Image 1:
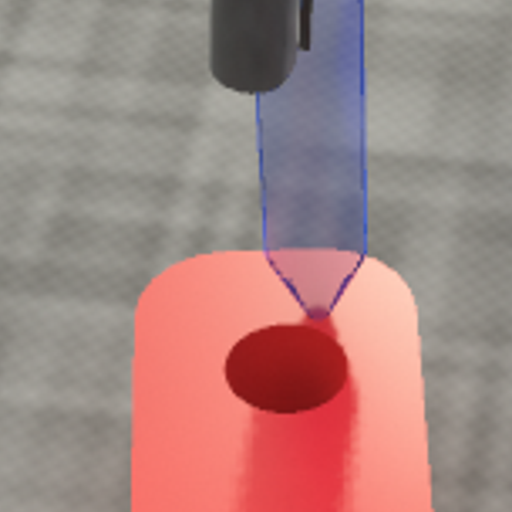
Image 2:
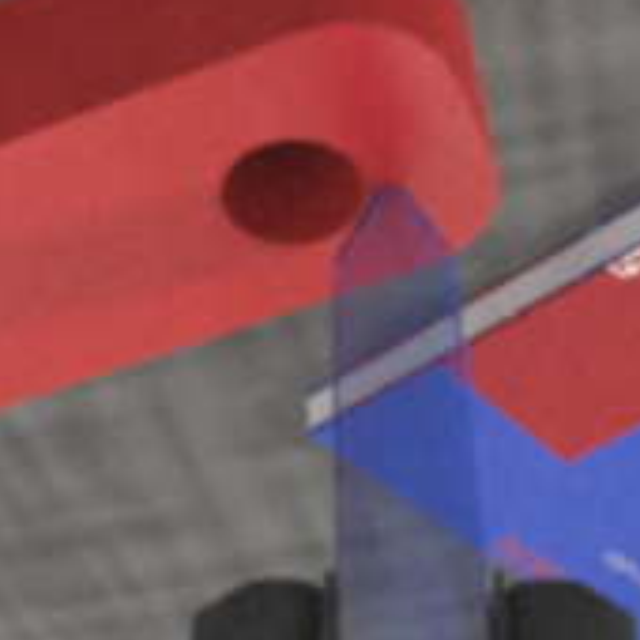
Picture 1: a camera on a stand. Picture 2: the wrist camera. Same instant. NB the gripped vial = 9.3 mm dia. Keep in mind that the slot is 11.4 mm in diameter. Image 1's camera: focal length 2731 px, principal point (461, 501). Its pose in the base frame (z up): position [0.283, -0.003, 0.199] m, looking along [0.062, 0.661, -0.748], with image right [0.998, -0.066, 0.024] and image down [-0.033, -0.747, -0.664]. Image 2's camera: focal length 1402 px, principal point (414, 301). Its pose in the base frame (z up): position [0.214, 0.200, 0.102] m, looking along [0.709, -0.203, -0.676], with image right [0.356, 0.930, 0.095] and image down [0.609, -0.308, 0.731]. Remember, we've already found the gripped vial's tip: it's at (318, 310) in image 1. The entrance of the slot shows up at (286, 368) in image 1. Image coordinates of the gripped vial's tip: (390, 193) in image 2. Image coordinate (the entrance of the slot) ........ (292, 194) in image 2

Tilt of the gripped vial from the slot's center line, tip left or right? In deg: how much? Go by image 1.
Right, 0.7 degrees
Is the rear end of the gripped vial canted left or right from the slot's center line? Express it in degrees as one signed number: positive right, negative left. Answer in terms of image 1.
-0.7
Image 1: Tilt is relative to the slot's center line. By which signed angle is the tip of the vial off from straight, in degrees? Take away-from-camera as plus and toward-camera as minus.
+2.7°
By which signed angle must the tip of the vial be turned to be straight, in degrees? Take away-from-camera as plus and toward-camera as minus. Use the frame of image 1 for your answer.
-2.7°
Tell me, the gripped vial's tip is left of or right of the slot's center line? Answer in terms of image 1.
Right
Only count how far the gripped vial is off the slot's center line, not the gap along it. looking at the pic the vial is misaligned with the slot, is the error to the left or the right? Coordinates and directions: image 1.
to the right
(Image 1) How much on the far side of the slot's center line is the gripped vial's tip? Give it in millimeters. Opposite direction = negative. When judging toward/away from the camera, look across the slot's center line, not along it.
7.1
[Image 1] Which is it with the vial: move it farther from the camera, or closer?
Move it closer to the camera, 7.1 mm.
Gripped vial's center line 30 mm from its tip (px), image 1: (309, 66)
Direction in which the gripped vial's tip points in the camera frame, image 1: [-0.02, 0.63, 0.78]
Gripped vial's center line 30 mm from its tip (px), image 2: (407, 511)
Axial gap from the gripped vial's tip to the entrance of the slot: 0.2 mm
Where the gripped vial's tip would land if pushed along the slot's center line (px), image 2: (390, 191)
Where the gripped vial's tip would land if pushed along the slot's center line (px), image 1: (318, 312)
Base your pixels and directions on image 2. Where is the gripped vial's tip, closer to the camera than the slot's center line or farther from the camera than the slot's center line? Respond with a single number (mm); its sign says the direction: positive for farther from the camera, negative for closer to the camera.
0.6
